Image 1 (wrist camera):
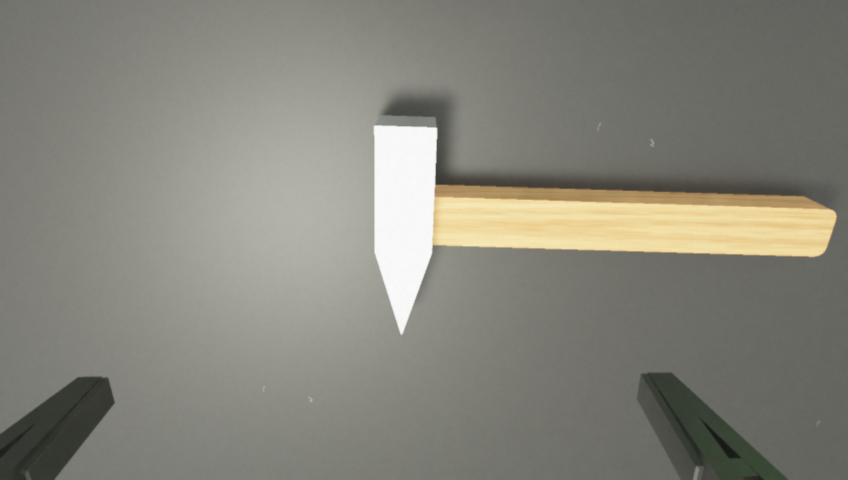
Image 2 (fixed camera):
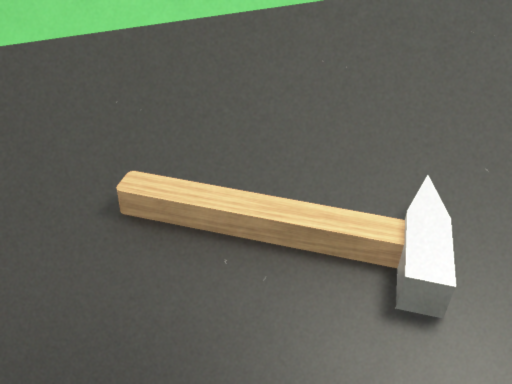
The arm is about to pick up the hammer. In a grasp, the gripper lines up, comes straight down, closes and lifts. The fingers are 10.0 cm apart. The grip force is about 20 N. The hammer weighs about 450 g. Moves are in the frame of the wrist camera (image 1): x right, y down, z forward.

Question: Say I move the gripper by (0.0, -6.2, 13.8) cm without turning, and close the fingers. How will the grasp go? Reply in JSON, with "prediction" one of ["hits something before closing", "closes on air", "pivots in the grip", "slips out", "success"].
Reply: {"prediction": "success"}

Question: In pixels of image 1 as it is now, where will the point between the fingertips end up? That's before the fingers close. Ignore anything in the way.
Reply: (402, 162)

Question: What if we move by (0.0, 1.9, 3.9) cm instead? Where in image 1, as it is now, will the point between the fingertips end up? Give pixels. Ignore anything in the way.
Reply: (387, 421)

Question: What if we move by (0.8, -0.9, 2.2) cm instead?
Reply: (419, 321)

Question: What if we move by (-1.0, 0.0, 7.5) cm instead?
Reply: (364, 326)
